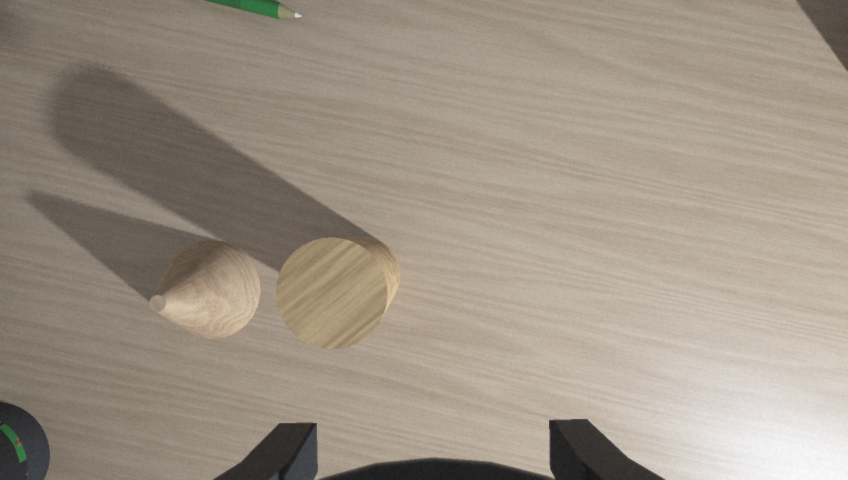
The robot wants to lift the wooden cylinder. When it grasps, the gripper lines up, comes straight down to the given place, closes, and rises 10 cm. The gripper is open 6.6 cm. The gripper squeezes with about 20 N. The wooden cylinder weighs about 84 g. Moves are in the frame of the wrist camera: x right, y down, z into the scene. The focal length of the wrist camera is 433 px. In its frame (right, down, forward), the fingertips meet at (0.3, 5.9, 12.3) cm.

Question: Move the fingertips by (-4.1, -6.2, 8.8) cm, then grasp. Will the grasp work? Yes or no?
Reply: No
